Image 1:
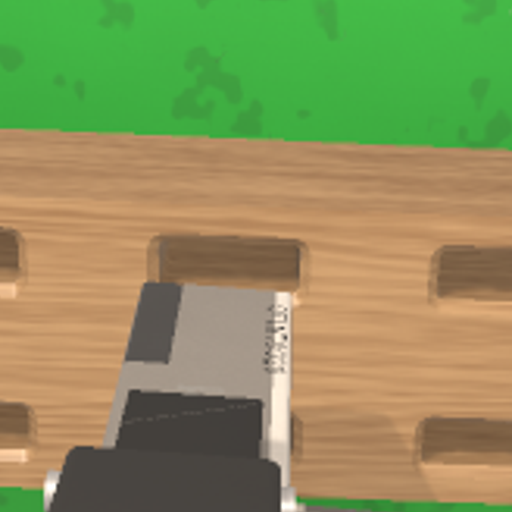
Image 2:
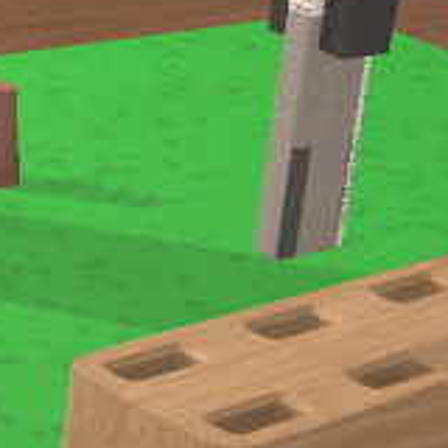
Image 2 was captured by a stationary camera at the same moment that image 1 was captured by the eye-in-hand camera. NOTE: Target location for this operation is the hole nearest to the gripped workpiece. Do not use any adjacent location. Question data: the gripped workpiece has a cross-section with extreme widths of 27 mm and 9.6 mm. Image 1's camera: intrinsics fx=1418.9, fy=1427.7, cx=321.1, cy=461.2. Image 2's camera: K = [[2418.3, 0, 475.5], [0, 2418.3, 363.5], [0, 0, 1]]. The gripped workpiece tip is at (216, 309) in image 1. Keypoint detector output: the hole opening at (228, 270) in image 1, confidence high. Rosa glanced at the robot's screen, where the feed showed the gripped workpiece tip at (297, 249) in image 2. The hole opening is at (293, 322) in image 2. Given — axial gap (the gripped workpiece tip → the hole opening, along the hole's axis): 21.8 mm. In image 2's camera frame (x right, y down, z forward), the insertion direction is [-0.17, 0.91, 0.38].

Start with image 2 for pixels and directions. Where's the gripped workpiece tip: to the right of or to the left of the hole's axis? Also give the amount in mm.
left, 1.9 mm
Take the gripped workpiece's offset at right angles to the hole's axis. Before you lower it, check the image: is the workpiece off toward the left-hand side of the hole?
Yes
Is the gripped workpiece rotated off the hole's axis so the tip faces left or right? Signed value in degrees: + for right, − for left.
0
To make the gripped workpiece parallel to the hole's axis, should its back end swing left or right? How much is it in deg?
0°
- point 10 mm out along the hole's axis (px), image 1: (226, 291)
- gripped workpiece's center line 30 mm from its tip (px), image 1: (206, 384)
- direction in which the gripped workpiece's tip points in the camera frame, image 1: [-0.01, -0.50, 0.87]
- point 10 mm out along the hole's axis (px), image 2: (298, 289)
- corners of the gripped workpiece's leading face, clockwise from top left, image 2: (256, 252), (318, 238), (337, 247), (275, 261)
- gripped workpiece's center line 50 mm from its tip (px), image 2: (323, 79)
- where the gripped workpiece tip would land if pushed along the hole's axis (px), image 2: (286, 321)
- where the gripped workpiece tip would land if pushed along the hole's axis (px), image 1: (222, 263)
